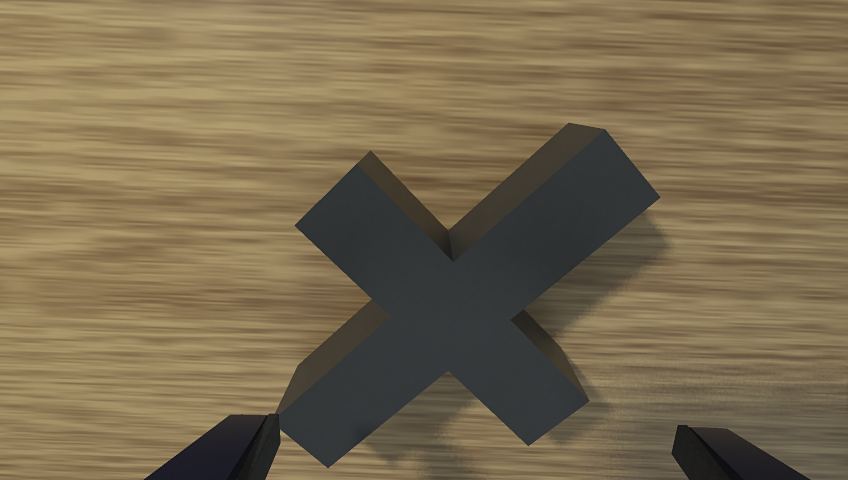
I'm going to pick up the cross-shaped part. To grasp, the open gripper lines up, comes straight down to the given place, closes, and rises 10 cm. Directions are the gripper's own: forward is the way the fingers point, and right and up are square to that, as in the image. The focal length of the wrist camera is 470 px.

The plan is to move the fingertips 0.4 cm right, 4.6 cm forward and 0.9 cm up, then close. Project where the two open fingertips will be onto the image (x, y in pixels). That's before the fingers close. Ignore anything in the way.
[339, 292] and [609, 300]

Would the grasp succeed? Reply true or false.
true

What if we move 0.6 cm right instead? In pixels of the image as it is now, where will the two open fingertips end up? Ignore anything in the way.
[313, 428] and [706, 439]

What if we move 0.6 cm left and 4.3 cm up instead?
[228, 211] and [683, 225]
